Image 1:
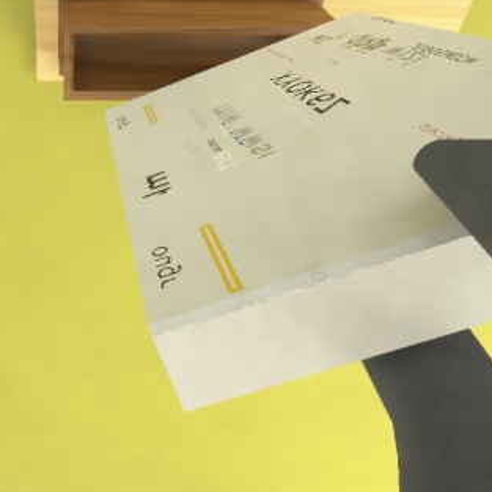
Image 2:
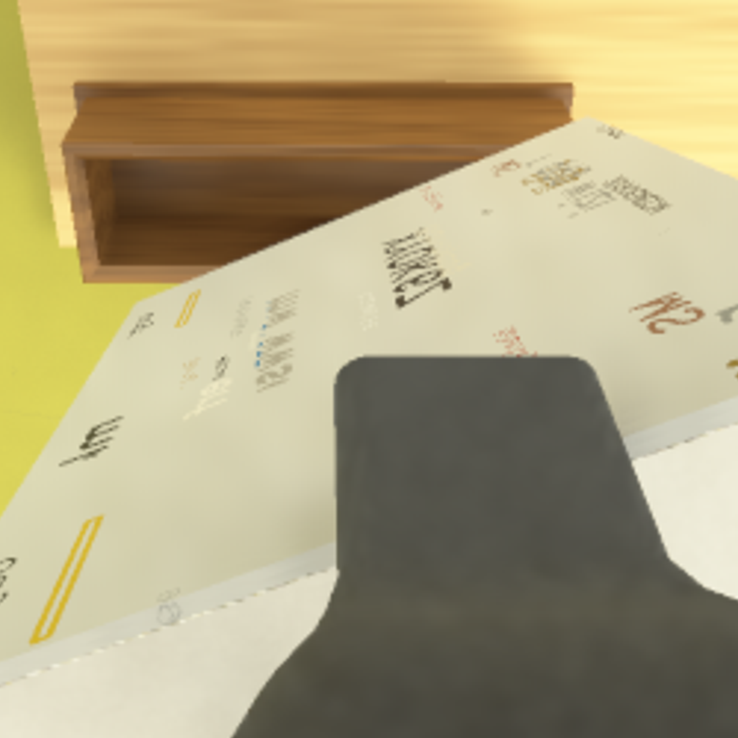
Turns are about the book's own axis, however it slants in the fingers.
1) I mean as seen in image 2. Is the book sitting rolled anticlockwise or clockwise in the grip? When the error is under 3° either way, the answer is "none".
Anticlockwise

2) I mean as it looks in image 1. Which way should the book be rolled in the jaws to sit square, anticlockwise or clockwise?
Clockwise
